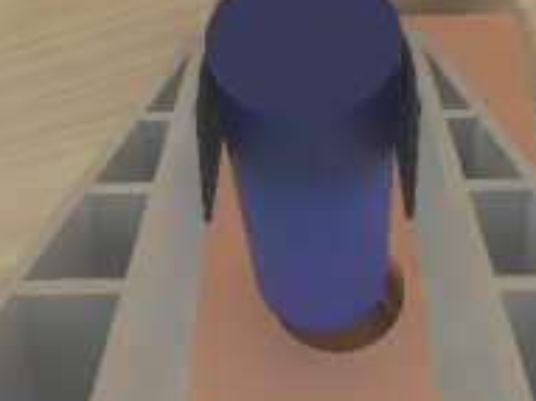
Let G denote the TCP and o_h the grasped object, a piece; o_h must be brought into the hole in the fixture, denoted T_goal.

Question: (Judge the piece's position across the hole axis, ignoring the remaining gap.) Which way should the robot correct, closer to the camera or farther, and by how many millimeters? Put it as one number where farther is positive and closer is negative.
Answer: -1.9 mm

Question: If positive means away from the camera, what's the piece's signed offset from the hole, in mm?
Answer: +1.9 mm

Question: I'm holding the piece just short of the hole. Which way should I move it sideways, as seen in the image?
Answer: Right.

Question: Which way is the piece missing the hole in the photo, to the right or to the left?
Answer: It's missing it to the left.

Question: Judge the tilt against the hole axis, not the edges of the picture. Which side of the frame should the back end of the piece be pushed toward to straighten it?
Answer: Right

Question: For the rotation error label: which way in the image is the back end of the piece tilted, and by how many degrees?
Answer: Left, 2°
